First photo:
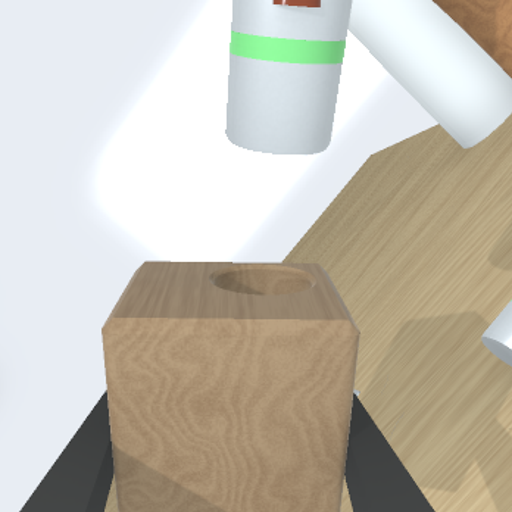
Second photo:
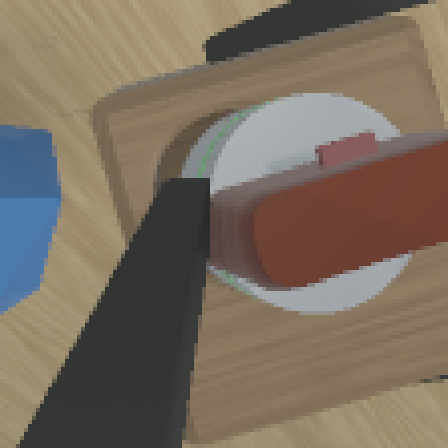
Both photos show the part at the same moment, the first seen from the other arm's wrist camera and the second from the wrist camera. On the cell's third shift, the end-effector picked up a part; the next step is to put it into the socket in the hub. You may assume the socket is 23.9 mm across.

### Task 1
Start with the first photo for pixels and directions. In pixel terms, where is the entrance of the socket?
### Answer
x=262, y=278
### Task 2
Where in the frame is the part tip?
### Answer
x=277, y=142
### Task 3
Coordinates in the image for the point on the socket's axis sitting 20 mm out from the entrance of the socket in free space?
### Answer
x=265, y=192
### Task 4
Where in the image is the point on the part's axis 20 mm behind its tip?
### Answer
x=288, y=34
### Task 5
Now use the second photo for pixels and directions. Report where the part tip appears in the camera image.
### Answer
x=269, y=198
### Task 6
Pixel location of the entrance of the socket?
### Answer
x=239, y=194
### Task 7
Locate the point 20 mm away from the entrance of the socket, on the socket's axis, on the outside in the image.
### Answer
x=240, y=212
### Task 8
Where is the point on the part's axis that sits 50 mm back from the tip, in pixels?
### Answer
x=370, y=206
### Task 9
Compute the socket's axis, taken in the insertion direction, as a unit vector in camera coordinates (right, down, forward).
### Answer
[-0.07, -0.03, 1.00]
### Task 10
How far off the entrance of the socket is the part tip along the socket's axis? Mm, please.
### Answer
31.0 mm
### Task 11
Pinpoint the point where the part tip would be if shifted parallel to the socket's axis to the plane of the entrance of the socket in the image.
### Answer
x=263, y=173
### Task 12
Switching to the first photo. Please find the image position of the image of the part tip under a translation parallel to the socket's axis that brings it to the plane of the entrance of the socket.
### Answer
x=271, y=283
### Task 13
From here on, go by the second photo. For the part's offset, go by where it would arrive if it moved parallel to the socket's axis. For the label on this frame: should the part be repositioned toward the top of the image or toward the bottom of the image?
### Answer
Bottom
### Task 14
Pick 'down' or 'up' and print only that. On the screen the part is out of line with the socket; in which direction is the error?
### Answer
up
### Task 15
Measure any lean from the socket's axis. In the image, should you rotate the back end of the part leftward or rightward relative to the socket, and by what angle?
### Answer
Leftward, 8.5°
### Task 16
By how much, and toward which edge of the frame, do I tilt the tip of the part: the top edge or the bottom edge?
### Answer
5.6° toward the top edge
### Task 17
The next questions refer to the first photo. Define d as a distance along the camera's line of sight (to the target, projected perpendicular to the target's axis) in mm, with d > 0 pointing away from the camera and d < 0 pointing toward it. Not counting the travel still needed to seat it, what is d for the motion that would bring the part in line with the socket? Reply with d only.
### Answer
3.9
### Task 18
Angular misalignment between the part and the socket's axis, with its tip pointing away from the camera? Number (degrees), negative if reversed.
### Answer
9.5
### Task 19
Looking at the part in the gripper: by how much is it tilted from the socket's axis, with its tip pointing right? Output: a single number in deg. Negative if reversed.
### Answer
-3.7
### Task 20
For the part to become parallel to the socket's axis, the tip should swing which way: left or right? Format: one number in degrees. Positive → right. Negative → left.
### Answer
3.7
